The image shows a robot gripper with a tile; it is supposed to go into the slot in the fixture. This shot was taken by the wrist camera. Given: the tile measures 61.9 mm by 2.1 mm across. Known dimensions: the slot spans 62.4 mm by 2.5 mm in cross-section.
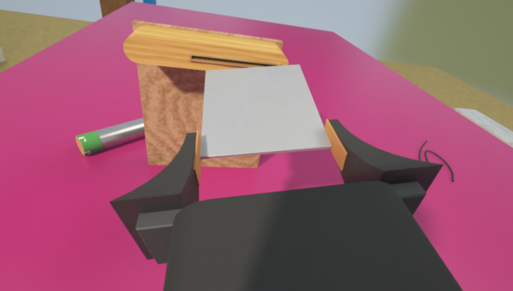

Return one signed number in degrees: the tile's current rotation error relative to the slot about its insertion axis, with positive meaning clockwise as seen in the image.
-11
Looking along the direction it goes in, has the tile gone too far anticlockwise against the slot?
Yes
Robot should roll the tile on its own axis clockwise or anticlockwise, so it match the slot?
clockwise
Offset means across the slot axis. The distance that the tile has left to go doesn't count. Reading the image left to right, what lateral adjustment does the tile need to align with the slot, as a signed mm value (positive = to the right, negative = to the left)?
-9.8 mm
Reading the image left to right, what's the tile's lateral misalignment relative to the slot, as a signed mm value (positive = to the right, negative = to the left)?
+9.8 mm
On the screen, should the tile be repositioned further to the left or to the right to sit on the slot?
It should be repositioned further to the left.
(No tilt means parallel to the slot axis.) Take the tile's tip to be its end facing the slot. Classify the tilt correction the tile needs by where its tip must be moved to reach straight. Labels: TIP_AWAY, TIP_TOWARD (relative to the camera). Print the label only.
TIP_AWAY
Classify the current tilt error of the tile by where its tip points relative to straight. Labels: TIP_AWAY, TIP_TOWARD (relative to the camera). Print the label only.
TIP_TOWARD
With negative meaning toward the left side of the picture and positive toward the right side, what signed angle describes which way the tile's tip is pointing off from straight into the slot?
+5°
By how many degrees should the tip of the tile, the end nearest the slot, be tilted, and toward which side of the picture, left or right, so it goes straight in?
5° to the left
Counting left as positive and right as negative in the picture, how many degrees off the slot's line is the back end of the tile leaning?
5°
